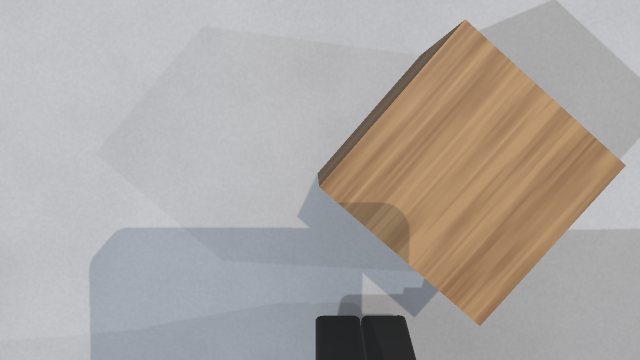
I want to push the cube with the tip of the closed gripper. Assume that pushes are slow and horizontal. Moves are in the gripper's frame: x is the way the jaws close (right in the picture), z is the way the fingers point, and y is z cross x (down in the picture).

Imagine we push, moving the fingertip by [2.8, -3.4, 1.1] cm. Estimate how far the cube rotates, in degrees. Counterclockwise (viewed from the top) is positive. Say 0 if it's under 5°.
56

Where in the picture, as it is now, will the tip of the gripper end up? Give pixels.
[490, 173]

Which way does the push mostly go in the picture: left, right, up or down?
up
